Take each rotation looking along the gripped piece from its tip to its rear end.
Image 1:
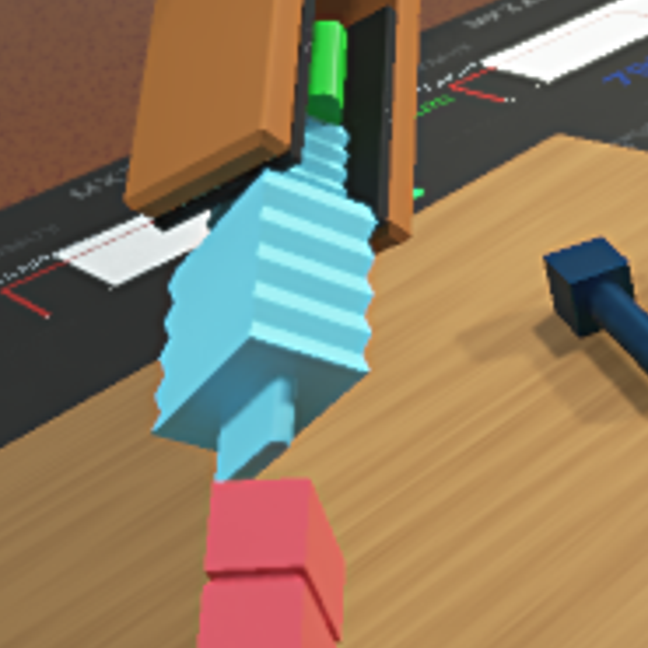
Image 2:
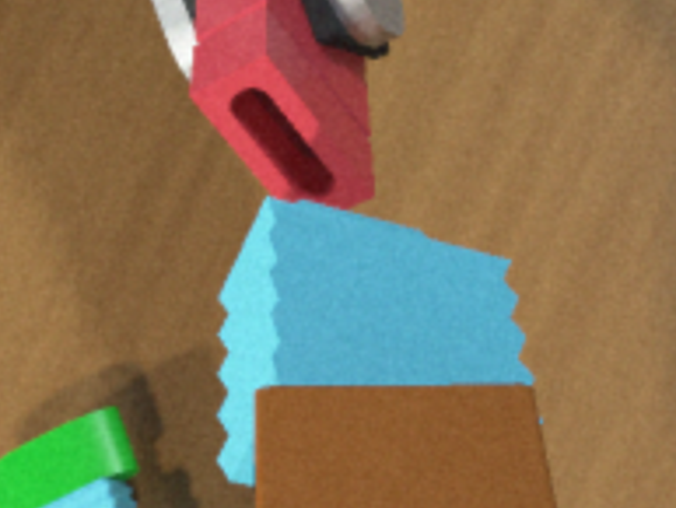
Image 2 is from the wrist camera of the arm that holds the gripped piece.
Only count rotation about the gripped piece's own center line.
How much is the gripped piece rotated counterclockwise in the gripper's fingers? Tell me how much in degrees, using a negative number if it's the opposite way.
19
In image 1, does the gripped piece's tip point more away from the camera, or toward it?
Toward
